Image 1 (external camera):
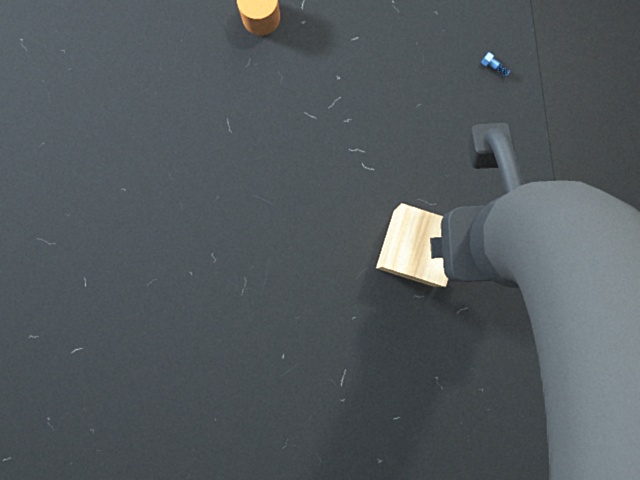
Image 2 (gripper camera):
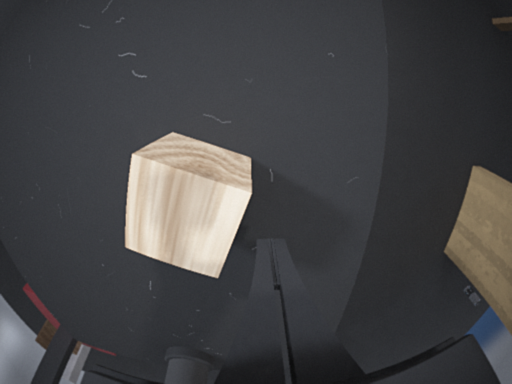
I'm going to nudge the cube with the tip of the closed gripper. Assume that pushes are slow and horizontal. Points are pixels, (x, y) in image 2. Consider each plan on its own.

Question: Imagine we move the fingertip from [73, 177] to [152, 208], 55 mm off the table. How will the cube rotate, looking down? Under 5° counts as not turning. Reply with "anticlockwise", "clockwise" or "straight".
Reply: straight

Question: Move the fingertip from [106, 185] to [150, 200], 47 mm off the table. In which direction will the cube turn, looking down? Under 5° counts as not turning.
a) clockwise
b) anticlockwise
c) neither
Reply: c

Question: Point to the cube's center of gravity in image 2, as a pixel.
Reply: [190, 199]
